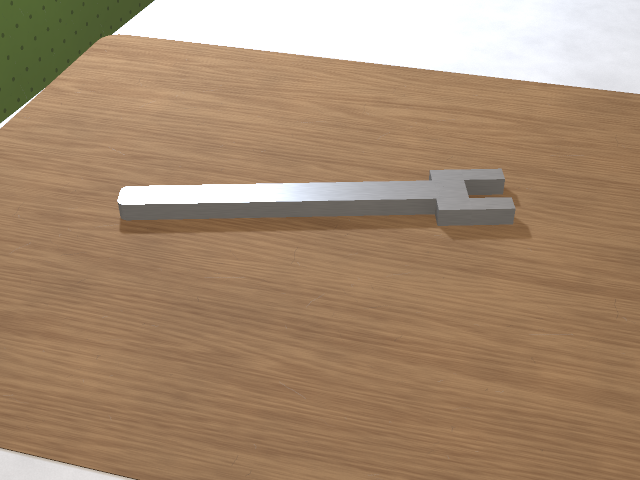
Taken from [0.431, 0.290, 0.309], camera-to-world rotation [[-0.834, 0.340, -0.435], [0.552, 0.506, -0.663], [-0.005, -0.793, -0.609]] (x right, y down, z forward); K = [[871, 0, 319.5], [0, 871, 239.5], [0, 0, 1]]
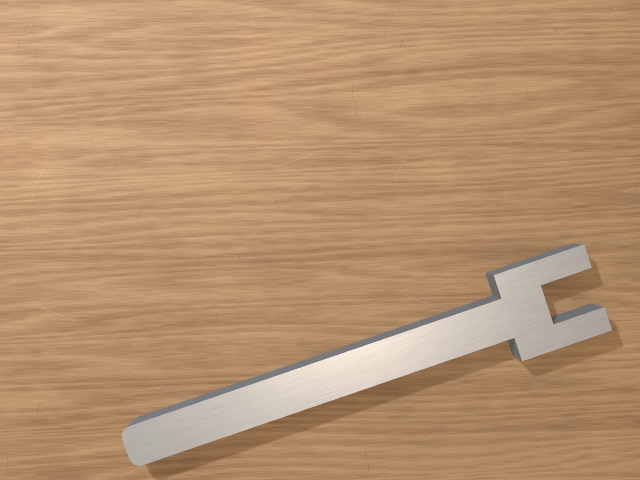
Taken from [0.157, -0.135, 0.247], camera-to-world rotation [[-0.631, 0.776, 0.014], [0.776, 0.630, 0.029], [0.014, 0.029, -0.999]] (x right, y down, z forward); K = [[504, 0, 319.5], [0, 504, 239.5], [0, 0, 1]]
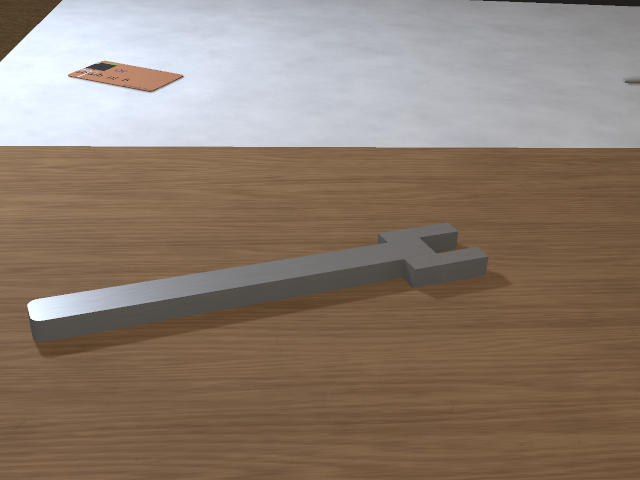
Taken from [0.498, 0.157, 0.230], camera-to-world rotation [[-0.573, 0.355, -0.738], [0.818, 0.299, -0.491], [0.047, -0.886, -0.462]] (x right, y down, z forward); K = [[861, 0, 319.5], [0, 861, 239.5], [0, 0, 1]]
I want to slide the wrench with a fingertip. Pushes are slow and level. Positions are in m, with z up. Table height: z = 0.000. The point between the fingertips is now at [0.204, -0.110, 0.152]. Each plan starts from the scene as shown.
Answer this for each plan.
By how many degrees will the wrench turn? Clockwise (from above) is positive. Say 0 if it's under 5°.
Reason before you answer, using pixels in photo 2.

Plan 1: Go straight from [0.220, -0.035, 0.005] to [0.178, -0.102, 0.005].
Center of mass: [382, 357]
Path: [392, 455] to [340, 303]
Looking along the push, its line passes 0.011 m left of the center of mass.
Pushing on the left turns it clockwise.
Answer: 23

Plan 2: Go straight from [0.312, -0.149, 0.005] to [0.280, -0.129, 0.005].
Center of mass: [382, 357]
Path: [88, 457] to [163, 431]
The line of the push goes through the center of mass.
That leaves almost no lever to turn it.
Answer: 0

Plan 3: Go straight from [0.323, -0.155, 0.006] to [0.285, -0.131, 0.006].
Center of mass: [382, 357]
Path: [64, 467] to [154, 436]
The line of the push goes through the center of mass.
That leaves almost no lever to turn it.
Answer: 0

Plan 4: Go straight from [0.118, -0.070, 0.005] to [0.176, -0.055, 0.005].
Center of mass: [382, 357]
Path: [469, 248] to [418, 361]
Looking along the push, its line passes 0.017 m left of the center of mass.
Pushing on the left turns it clockwise.
Answer: 11

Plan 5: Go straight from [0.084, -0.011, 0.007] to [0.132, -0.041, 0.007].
Center of mass: [382, 357]
Path: [610, 271] to [498, 309]
Looking along the push, its line passes 0.004 m right of the center of mass.
That leaves almost no lever to turn it.
Answer: 0

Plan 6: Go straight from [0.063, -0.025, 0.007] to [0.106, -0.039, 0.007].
Center of mass: [382, 357]
Path: [616, 217] to [537, 268]
Looking along the push, its line passes 0.004 m left of the center of mass.
That leaves almost no lever to turn it.
Answer: 0
